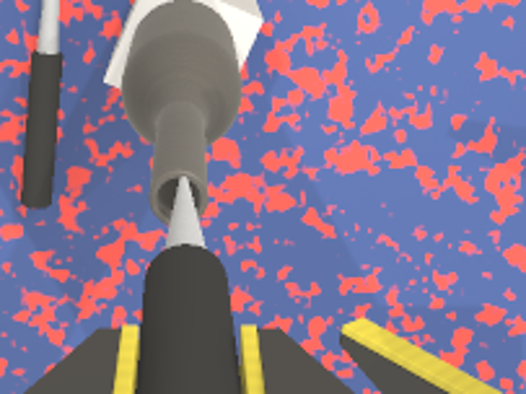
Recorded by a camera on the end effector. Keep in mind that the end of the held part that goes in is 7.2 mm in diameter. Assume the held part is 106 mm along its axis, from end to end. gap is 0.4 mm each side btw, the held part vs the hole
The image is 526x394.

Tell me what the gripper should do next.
Tilt the held part's back end 3° away from the camera, pivoting on its tip. Shift the held part 0.8 mm left and 4.1 mm away from the camera. Then slide it straight in.

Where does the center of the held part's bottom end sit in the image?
(183, 180)

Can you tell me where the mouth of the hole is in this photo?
(178, 199)

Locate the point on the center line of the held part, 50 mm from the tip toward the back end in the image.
(185, 277)

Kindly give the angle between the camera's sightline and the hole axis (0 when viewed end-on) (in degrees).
18°

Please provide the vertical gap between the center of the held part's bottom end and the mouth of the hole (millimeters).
2.1 mm

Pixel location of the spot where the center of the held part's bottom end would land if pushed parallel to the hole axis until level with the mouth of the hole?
(183, 177)

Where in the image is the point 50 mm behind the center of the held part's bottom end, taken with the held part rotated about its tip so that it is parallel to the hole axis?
(181, 296)
